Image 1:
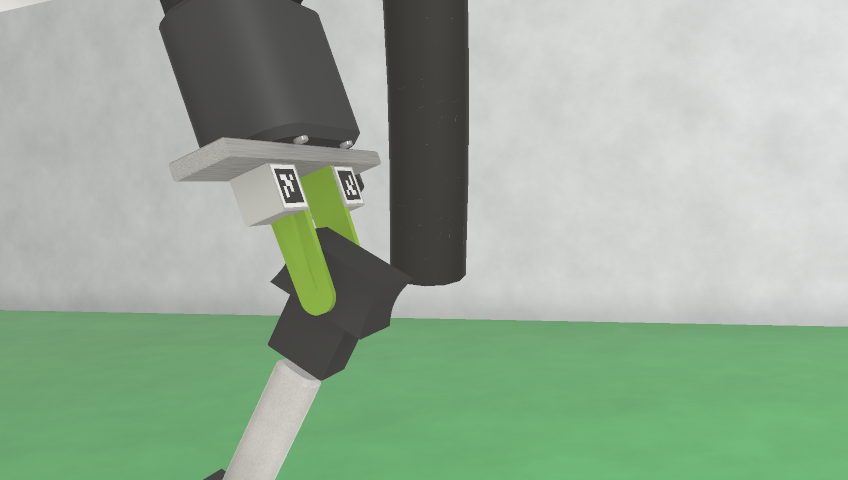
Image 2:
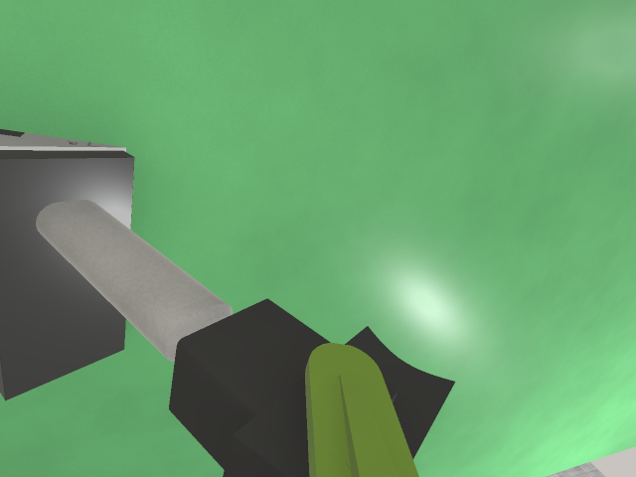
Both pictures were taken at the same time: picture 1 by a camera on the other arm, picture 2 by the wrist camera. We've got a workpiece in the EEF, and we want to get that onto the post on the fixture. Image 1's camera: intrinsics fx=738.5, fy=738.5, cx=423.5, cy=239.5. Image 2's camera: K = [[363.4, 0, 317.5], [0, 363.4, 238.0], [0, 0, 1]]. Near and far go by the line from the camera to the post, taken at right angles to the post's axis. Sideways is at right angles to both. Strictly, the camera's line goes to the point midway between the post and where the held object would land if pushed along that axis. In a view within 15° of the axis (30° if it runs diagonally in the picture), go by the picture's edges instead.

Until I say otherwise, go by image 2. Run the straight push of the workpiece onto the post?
Yes. It's lined up and straight, so slide it straight on.
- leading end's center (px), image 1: (306, 357)
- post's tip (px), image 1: (300, 369)
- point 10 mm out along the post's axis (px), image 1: (311, 346)
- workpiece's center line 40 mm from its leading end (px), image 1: (350, 263)
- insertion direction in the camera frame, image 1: [-0.43, 0.87, 0.23]
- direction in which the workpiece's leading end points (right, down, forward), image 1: [-0.43, 0.87, 0.23]
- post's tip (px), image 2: (207, 336)
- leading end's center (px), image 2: (222, 349)
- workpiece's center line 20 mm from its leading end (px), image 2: (289, 407)
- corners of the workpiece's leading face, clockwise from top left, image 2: (176, 339), (269, 296), (254, 357), (167, 412)
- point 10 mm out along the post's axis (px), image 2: (236, 362)
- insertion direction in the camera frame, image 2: [-0.78, -0.42, 0.46]
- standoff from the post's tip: 5.3 mm
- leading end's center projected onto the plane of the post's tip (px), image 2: (207, 336)
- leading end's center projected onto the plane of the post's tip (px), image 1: (300, 369)
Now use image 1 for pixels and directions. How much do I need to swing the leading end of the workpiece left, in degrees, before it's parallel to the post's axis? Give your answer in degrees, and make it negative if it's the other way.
0
